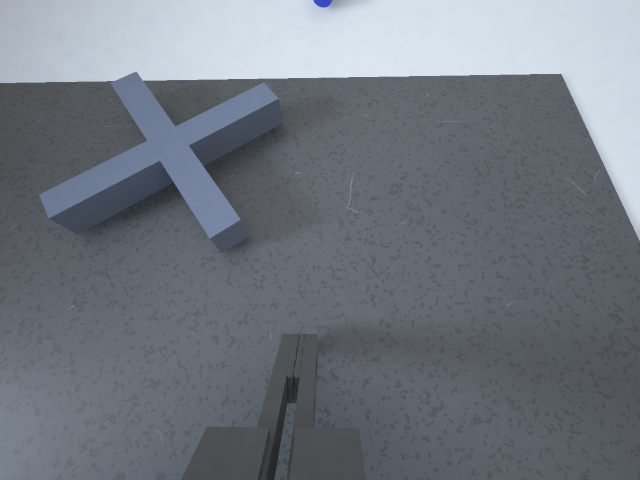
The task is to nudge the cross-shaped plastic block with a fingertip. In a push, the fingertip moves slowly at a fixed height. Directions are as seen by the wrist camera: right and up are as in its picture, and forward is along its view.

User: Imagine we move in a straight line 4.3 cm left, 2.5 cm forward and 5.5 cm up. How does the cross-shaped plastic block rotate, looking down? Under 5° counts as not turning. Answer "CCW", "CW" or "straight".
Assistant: straight

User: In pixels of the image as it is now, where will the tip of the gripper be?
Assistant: (215, 214)

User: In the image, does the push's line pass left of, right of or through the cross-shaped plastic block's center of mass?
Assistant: Through it
